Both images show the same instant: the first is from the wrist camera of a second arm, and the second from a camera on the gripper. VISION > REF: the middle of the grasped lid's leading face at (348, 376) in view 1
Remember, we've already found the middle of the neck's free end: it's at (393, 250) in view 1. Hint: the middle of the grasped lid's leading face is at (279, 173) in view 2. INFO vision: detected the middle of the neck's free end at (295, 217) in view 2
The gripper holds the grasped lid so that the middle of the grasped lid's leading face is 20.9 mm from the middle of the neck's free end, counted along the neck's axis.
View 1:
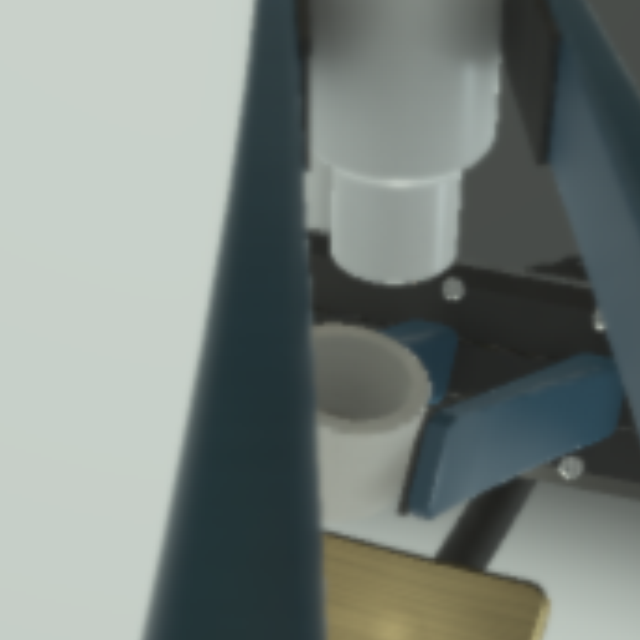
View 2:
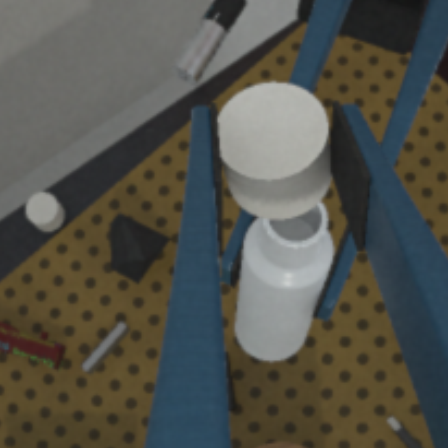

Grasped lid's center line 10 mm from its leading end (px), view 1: (334, 430)
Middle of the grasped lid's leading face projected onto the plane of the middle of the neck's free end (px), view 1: (353, 240)

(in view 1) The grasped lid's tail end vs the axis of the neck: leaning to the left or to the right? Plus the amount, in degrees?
9.5° left
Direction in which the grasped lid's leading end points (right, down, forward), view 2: [0.14, 0.64, 0.76]

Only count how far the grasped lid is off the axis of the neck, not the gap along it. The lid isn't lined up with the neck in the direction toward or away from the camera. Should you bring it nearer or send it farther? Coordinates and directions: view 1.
Nearer
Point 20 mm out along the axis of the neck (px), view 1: (386, 381)
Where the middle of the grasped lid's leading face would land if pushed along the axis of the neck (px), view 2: (272, 219)
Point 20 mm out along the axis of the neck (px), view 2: (304, 172)
